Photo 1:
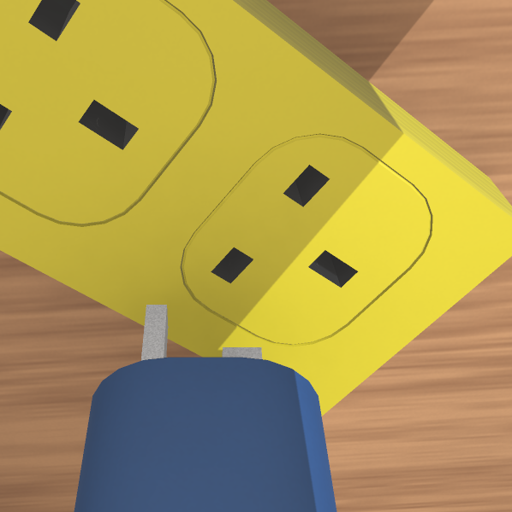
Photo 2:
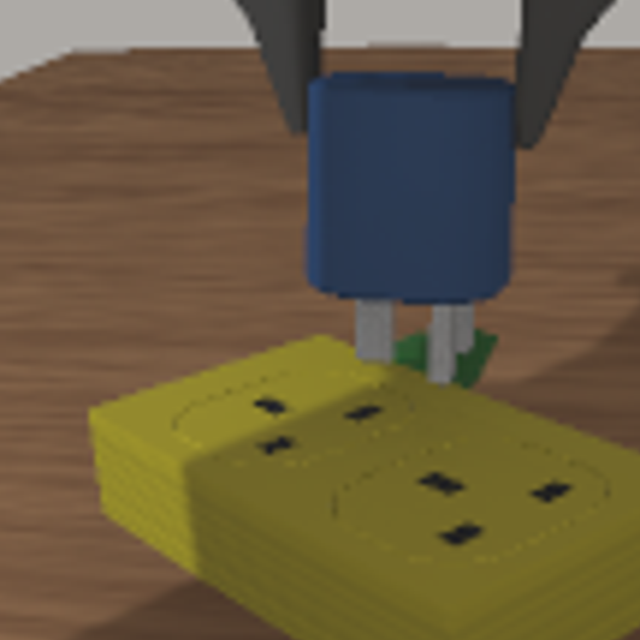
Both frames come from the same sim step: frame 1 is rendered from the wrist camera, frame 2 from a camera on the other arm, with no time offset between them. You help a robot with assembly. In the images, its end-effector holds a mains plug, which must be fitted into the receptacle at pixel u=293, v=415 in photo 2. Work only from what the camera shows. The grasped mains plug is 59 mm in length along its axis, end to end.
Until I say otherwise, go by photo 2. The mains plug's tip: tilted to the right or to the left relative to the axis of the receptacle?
left

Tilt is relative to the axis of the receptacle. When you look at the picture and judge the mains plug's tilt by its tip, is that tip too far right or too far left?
The tip is too far left.

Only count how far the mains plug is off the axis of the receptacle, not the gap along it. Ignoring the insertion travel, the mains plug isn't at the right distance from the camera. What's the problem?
It's too far from the camera.

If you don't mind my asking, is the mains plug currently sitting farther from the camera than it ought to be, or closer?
farther

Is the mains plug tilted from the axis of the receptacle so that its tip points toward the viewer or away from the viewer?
toward

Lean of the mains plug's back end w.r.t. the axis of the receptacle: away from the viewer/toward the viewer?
away

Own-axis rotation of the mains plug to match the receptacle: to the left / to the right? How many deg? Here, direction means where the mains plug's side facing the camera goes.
37.1° left

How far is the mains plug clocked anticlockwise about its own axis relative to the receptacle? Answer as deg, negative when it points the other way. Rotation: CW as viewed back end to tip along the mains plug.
+37.1
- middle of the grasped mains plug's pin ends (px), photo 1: [205, 352]
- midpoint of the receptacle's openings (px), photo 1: [305, 251]
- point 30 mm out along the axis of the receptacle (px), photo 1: [334, 356]
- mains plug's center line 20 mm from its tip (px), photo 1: [205, 431]
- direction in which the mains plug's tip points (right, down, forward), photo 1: [0.00, -0.63, 0.78]
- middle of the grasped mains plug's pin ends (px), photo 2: [408, 361]
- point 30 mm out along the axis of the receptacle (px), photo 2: [282, 271]
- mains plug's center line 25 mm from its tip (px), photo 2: [410, 245]
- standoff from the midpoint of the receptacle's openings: 3.8 mm
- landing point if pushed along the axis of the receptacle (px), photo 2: [409, 378]
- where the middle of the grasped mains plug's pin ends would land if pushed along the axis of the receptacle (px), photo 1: [204, 340]
